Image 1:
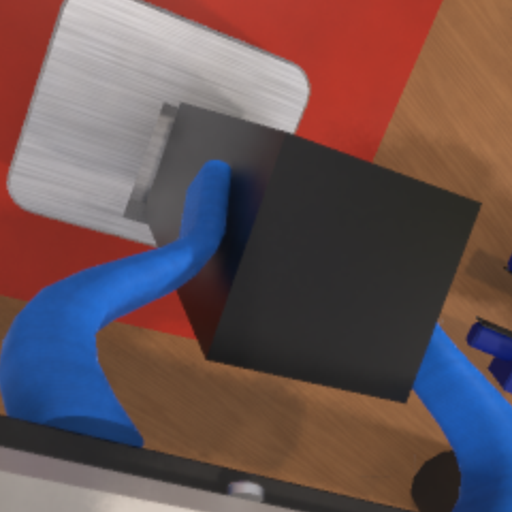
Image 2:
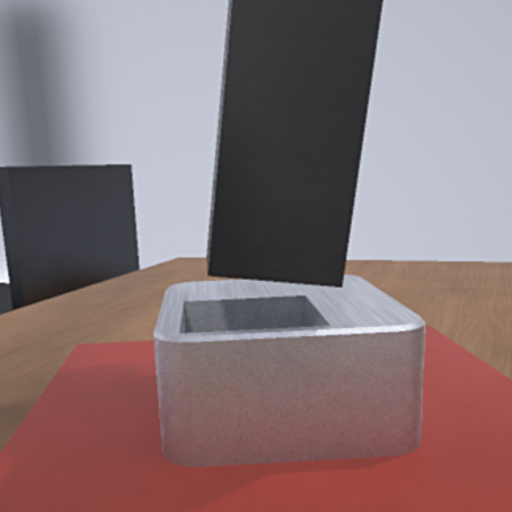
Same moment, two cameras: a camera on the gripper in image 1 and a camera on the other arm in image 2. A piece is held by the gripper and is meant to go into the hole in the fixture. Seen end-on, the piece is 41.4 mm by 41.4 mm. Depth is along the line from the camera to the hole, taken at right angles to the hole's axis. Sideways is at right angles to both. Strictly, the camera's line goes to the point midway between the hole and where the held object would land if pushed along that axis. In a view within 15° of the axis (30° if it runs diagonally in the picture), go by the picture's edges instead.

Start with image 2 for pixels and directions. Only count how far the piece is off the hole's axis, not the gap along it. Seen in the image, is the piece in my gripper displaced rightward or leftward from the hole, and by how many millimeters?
Rightward, 6.8 mm
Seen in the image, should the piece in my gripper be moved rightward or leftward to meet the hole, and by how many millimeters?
Leftward, 6.8 mm
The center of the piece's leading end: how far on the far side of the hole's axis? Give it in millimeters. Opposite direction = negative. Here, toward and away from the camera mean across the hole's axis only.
-0.7
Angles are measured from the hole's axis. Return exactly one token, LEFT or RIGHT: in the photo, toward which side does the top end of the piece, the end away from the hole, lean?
RIGHT
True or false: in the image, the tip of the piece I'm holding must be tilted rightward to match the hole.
True
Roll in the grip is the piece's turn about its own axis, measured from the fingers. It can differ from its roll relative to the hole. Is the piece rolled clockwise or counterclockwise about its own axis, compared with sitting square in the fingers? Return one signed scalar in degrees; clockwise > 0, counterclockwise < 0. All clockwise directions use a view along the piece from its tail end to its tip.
-4
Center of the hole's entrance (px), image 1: [201, 179]
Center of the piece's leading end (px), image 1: [216, 175]
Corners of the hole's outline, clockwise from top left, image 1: [163, 102], [278, 143], [235, 249], [122, 217]
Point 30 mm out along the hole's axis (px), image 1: [212, 204]
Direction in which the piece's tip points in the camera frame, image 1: [-0.30, -0.17, 0.94]
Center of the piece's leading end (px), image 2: [267, 271]
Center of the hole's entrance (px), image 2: [249, 312]
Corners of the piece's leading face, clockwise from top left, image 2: [206, 257], [316, 267], [342, 287], [207, 276]
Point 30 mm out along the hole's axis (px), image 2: [246, 224]
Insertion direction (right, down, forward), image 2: [0.05, 0.97, 0.24]
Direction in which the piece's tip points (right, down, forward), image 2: [-0.09, 0.97, 0.23]
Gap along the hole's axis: 14.2 mm
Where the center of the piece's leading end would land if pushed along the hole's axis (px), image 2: [269, 312]
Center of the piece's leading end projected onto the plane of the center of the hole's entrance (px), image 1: [210, 165]
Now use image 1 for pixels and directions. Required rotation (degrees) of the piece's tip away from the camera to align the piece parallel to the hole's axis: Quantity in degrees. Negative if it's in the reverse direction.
-6
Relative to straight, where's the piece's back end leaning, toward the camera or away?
It's leaning toward the camera.
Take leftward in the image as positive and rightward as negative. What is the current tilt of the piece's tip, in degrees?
6°
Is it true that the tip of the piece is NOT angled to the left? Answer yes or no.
no
